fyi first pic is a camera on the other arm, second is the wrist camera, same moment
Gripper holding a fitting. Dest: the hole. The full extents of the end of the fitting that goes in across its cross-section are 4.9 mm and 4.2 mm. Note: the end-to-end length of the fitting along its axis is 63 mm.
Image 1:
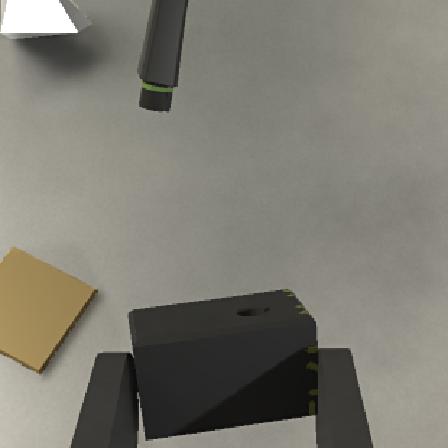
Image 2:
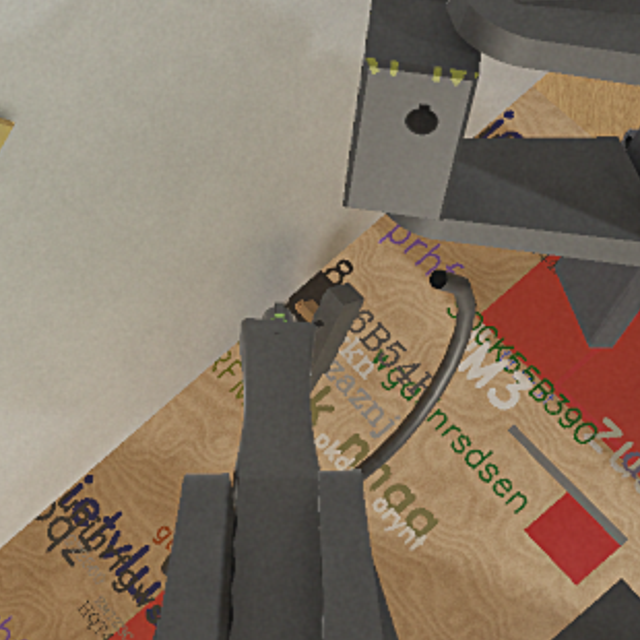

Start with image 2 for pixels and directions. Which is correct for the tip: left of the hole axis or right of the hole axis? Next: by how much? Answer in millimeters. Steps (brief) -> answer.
Tip at [277, 319], hole at [421, 121]
Gap along the axis ≈ 29.9 mm
Pushed straight in, it lands at [302, 163]
Its miss has a component of 112.8 px left
Scale that way ≈ 7.02 px/mm
Offset = 112.8 / 7.02 = 16.1 mm
So: left, 16.1 mm
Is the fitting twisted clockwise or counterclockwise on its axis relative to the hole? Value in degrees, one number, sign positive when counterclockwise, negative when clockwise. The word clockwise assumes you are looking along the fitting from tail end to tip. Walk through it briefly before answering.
Across its tip, its midline runs from [262, 317] to [293, 320]
Matched to the hole, that would run from [262, 317] to [293, 320]
So it's rolled about 0°
So: 0
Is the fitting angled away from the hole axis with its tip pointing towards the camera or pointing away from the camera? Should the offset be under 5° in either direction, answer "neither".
away
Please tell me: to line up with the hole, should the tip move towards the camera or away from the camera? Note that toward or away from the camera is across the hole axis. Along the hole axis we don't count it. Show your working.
Image 2: tip at [277, 319], hole at [421, 121]
Image 1: tip at [151, 108], hole at [251, 311]
Let g be the gap along the axis, d the offset away from image 2's camera, and s the offset to the right in image 2
s ≈ -16.1 mm
In image 2 it looks 26.1 mm out along the axis: 0.64 g + 0.76 d + 0.05 s = 26.1
In image 1 it looks 32.9 mm out along the axis: 0.94 g - 0.06 d - 0.33 s = 32.9
Solving: g = 30.0 mm, d = 10.1 mm
So: towards
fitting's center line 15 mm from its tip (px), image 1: [168, 7]
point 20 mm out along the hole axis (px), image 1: [240, 181]
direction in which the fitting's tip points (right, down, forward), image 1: [-0.21, 0.89, 0.41]
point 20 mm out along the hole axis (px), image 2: [412, 224]
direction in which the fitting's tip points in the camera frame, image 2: [-0.01, -0.65, 0.76]
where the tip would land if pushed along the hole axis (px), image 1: [172, 290]
